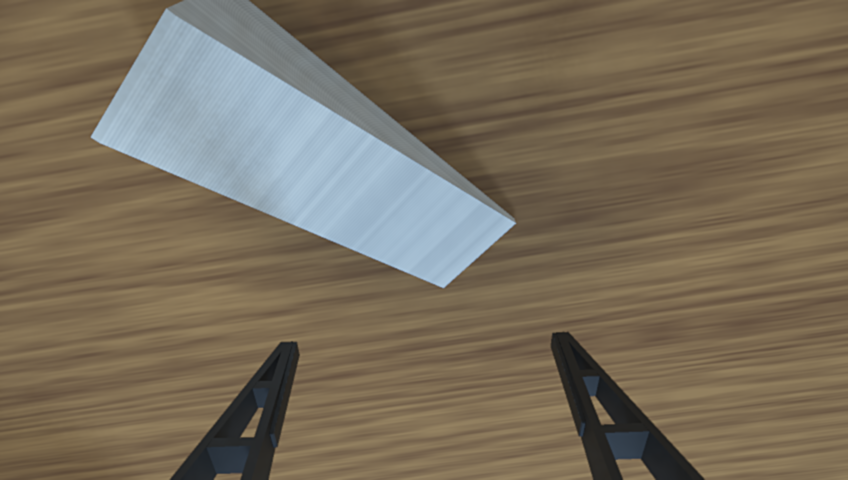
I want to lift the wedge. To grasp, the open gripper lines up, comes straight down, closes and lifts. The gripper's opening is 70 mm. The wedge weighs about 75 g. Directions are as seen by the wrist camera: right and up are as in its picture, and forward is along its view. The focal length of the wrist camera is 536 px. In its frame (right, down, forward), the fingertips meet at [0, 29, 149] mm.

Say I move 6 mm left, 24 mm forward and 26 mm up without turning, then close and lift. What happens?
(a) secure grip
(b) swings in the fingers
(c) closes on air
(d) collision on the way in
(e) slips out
e

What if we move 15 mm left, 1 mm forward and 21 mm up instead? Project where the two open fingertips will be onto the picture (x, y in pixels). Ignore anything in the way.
[244, 272] and [495, 264]

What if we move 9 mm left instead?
[266, 348] and [519, 339]

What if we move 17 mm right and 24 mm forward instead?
[367, 333] and [585, 325]

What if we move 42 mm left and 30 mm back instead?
[80, 374] and [395, 363]

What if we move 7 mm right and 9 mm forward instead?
[329, 341] and [566, 332]
